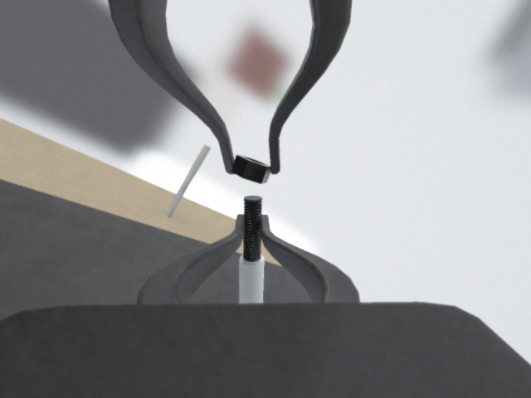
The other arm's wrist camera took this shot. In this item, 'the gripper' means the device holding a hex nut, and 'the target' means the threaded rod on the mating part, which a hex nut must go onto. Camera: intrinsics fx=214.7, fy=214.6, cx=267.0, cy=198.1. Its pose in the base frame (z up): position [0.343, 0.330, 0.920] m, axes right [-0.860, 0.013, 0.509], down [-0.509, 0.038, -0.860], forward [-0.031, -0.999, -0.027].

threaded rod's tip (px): (253, 197)
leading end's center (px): (249, 177)
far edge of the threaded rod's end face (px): (252, 195)
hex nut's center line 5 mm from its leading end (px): (252, 167)
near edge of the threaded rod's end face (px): (253, 200)
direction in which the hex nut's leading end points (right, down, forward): [-0.34, 0.91, 0.22]
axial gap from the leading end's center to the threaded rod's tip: 11 mm
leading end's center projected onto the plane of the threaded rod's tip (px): (248, 198)
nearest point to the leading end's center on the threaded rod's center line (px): (253, 176)
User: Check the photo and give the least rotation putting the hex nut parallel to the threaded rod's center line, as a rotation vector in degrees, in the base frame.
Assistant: [-3, 18, -3]
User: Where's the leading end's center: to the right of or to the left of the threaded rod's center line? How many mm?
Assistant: left, 2 mm
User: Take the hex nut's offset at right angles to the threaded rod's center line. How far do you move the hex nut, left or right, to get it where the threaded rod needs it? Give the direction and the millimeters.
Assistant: 2 mm right
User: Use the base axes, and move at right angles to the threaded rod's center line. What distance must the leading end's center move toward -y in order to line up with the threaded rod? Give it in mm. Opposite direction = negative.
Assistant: 3
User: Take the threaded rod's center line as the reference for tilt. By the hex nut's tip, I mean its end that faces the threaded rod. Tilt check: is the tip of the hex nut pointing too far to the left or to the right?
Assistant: left
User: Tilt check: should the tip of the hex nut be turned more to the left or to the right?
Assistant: right
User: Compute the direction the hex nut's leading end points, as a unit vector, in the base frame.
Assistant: [-0.18, -0.19, -0.97]
